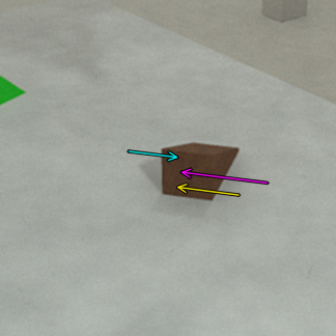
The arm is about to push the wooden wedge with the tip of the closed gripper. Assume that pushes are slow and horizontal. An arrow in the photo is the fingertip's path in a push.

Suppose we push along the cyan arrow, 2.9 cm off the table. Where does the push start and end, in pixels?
From (128, 151) to (176, 157)

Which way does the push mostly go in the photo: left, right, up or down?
right

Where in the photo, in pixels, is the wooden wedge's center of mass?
(198, 164)

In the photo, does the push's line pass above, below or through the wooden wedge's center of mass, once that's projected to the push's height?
Below it

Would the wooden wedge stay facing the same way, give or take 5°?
No.
